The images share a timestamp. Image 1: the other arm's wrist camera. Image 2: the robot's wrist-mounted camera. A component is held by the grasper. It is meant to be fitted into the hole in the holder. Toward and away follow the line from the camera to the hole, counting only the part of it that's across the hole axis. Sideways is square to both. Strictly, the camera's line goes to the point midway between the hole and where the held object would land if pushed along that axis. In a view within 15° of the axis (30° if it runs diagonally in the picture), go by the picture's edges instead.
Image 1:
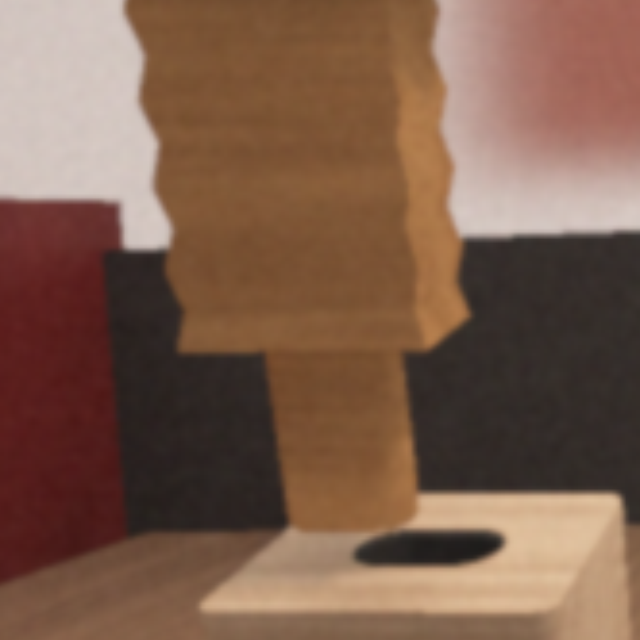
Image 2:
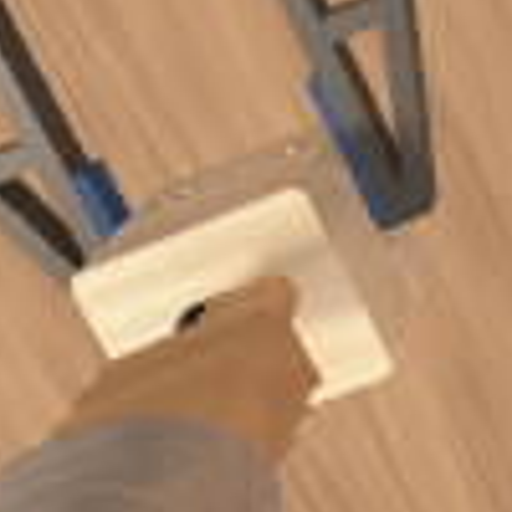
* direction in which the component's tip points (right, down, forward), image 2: [0.04, -0.31, 0.95]
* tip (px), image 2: (255, 304)
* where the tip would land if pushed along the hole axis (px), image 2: (263, 291)
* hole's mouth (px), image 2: (231, 326)
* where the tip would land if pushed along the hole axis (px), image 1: (360, 558)
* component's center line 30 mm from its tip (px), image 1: (299, 80)
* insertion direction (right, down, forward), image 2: [0.04, -0.31, 0.95]
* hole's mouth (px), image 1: (430, 547)
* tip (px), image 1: (355, 519)
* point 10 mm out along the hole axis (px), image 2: (200, 376)
